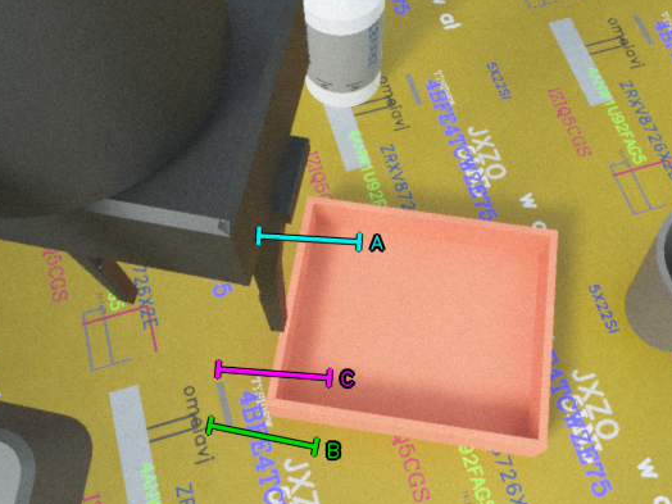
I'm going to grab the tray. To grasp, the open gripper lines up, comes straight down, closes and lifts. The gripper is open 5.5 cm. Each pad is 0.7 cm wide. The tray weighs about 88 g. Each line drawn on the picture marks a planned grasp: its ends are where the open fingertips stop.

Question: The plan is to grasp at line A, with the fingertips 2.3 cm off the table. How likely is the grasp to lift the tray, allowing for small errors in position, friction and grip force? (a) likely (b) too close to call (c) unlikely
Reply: a
